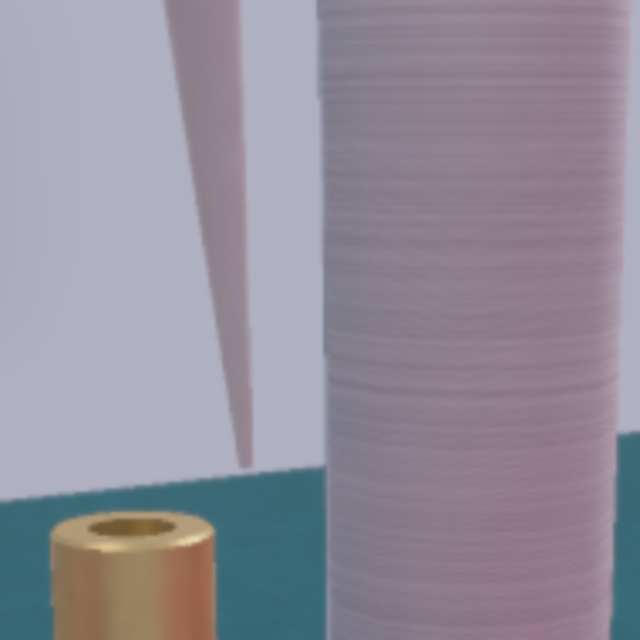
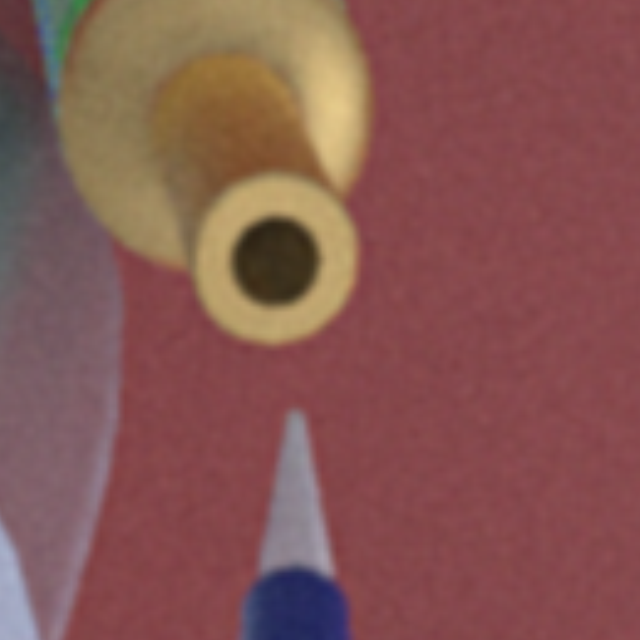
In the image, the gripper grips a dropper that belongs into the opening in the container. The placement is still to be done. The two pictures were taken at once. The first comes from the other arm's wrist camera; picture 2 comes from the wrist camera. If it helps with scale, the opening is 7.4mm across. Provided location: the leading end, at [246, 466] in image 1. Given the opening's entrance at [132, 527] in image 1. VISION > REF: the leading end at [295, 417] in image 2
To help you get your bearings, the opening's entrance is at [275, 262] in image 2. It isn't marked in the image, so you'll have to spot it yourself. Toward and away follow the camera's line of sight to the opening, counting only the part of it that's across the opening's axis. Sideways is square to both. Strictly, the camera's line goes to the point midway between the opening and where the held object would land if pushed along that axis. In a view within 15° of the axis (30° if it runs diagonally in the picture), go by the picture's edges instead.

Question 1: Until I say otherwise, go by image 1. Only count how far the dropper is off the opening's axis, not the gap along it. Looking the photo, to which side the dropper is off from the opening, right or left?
Right
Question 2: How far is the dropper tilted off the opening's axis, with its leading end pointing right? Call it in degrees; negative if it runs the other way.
4
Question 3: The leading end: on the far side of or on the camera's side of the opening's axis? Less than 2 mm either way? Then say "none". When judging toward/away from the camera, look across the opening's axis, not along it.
camera's side
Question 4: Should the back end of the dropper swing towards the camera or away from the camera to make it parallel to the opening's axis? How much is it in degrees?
away, 6°
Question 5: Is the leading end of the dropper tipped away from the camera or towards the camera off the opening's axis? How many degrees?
away, 6°
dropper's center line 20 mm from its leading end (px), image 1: [222, 213]
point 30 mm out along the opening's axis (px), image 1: [119, 153]
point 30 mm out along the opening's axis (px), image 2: [326, 391]
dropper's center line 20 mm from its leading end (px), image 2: [295, 511]
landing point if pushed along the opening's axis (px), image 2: [286, 392]
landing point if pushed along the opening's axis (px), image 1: [247, 538]
